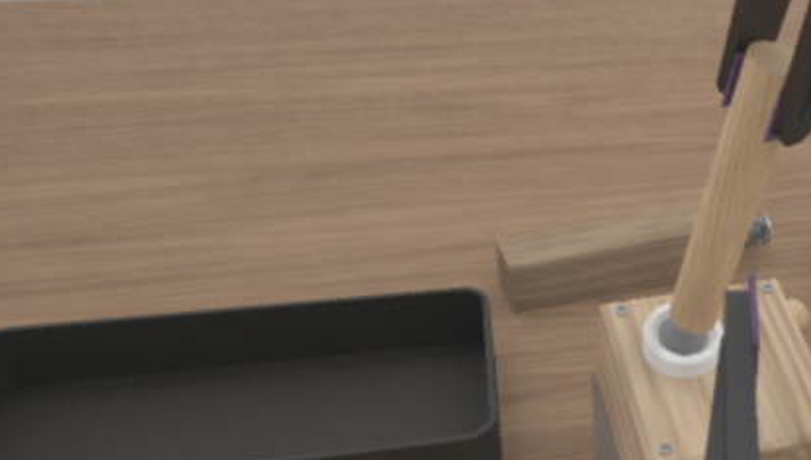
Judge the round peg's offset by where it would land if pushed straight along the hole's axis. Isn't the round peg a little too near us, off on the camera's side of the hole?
No
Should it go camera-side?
Yes.
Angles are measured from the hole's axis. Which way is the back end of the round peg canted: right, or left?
It's canted right.
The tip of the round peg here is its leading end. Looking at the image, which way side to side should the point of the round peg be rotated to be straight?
Right
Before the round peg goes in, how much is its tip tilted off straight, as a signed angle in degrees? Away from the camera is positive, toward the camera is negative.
-5.8°
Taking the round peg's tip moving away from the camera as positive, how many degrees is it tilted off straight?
-5.8°
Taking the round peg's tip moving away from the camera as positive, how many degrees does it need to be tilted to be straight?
5.8°
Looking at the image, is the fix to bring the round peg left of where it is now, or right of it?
The fix is to bring it left.
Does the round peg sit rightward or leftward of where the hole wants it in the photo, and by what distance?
Rightward, 2 mm
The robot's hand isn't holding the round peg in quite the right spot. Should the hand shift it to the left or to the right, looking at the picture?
It should shift it to the left.
